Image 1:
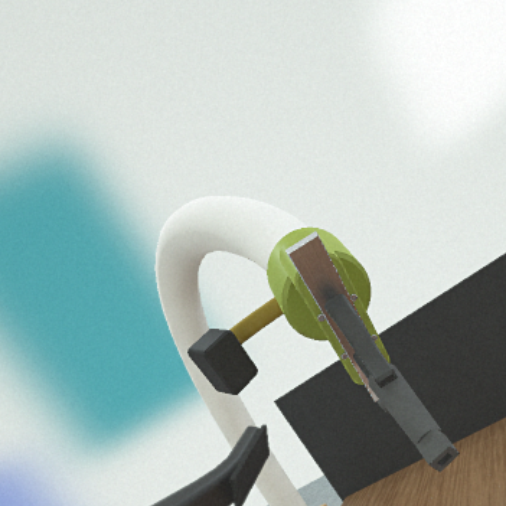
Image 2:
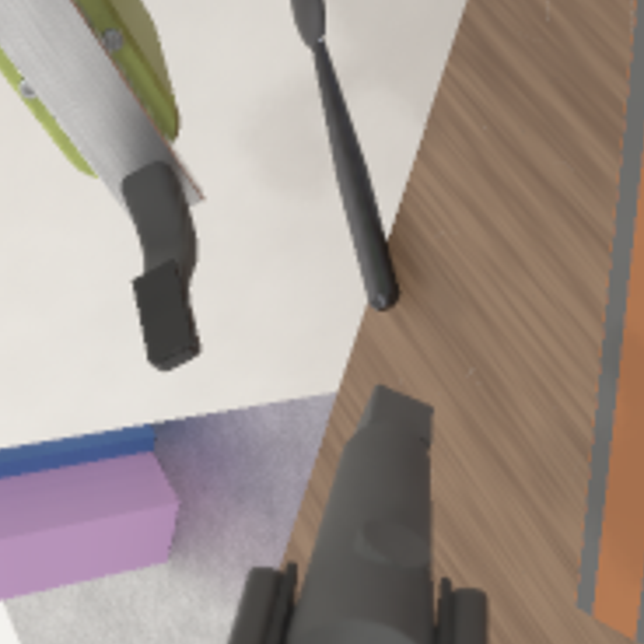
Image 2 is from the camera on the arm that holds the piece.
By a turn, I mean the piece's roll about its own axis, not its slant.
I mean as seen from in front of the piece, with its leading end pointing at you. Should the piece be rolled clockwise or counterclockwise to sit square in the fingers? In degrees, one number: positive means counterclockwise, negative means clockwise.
-18

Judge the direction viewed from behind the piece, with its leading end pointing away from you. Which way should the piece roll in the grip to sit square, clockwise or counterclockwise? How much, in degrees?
Counterclockwise, 18°

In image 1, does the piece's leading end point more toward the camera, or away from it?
Toward

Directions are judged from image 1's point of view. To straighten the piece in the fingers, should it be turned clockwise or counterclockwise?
Clockwise
